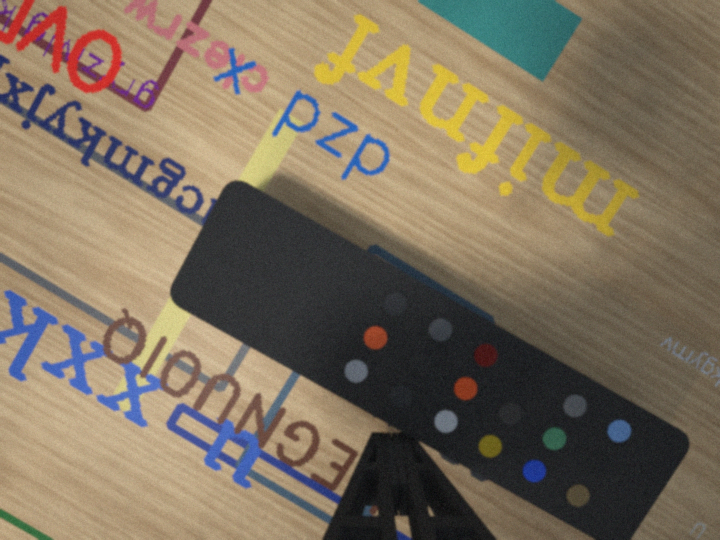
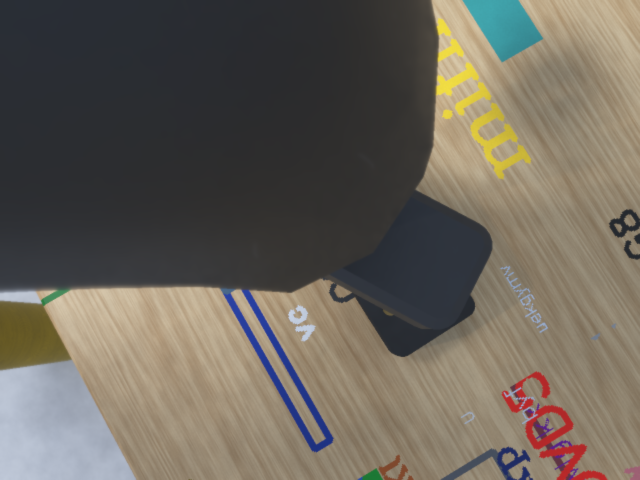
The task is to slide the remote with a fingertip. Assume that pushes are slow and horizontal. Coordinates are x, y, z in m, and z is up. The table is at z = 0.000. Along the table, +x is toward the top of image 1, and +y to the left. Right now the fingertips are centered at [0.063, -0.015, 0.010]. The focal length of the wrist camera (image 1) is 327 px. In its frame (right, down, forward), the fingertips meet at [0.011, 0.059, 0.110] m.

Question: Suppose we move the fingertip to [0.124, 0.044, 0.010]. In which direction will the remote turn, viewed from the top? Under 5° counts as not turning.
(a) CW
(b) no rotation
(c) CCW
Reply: a

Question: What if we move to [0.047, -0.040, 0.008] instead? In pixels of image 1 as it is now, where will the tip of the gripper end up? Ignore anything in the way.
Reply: [464, 487]

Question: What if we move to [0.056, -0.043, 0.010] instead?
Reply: [475, 465]
